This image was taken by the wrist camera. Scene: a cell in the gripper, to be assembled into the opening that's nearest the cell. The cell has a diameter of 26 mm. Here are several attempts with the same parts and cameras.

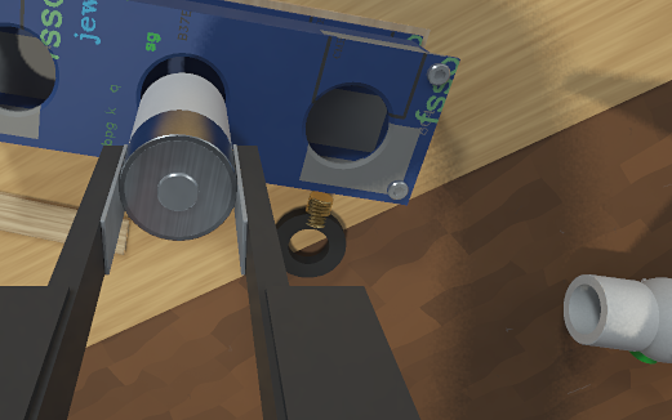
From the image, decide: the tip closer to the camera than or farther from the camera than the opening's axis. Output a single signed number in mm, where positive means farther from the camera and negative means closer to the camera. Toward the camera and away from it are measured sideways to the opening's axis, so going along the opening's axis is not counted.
0
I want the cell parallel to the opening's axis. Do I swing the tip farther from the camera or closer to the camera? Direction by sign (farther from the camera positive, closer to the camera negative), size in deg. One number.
0
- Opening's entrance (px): (183, 99)

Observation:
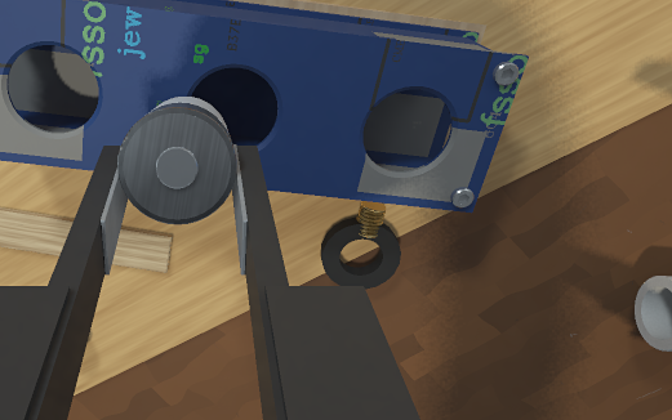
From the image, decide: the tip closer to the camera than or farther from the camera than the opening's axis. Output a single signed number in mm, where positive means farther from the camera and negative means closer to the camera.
+7
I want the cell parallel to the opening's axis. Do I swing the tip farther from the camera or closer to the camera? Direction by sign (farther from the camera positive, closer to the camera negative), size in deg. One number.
-14
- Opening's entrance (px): (233, 113)

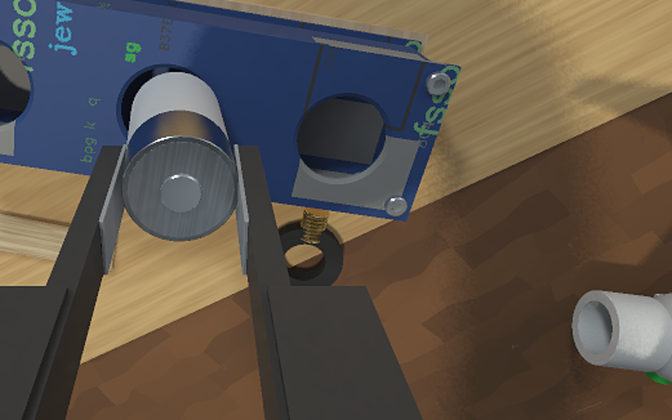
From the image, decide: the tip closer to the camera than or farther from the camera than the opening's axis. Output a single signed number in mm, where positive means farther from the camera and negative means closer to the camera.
-1
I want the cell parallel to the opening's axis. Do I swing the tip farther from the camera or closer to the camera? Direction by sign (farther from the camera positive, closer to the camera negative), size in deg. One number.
0
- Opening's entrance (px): (166, 113)

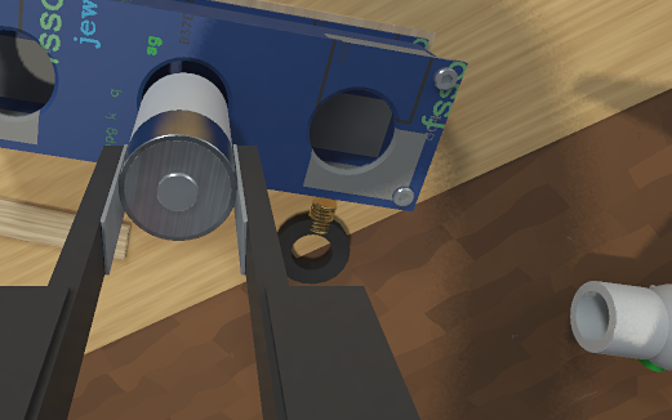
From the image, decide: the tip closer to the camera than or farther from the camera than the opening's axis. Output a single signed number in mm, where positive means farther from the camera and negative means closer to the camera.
0
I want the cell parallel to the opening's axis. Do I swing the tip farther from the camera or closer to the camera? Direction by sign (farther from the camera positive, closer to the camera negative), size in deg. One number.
0
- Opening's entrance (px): (184, 104)

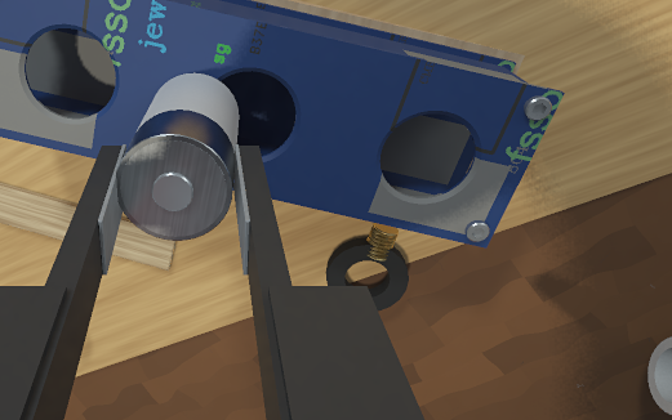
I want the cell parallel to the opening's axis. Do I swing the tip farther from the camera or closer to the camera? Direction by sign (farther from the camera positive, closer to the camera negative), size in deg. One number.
0
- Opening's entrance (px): (249, 117)

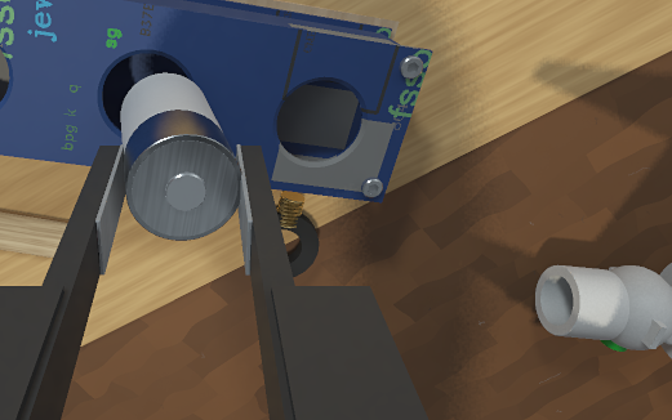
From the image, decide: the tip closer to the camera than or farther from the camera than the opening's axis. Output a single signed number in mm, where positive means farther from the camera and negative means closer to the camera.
+3
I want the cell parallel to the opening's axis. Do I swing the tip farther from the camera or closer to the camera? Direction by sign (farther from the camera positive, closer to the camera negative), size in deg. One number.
0
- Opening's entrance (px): (147, 99)

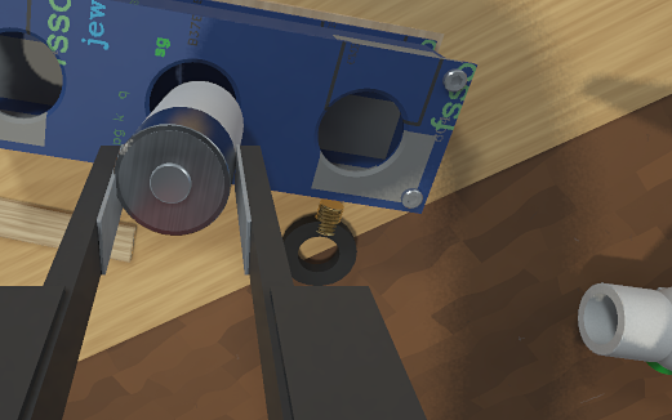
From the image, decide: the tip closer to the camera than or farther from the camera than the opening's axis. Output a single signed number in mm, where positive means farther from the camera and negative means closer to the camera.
+2
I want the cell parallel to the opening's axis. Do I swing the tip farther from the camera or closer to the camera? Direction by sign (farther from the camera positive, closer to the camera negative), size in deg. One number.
-5
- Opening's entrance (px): (192, 106)

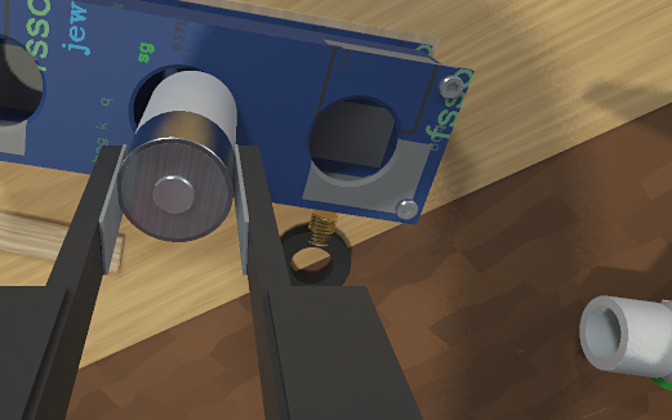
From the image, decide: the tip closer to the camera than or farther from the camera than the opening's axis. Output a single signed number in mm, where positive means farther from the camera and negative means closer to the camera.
-1
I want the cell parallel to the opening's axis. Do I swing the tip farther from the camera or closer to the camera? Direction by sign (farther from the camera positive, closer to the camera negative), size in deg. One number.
+2
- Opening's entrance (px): (178, 114)
